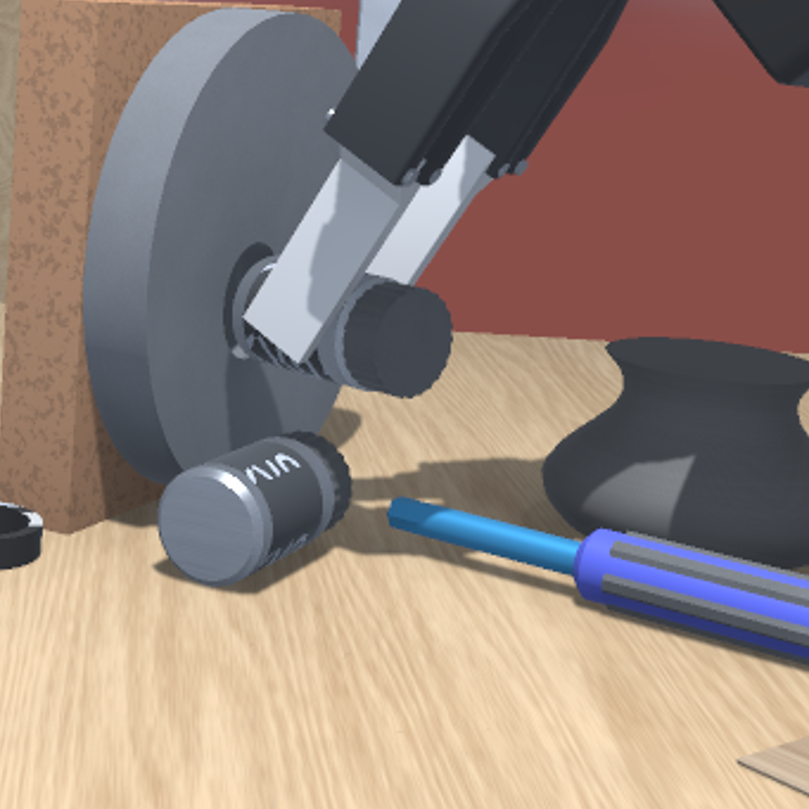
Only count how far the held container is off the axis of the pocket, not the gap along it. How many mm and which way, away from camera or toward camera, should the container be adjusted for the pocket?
5 mm away from the camera.
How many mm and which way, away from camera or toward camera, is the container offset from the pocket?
5 mm toward the camera.
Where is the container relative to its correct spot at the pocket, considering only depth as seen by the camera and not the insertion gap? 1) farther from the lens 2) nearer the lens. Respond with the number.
2
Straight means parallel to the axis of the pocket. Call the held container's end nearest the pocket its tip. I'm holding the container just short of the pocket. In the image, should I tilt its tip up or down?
Down
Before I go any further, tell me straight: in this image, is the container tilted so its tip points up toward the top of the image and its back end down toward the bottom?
Yes
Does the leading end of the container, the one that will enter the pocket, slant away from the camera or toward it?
away
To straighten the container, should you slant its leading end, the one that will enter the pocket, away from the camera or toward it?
toward
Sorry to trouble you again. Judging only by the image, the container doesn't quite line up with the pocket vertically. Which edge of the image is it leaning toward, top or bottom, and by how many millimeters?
Bottom, 1 mm
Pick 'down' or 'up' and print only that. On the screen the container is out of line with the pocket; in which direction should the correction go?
up
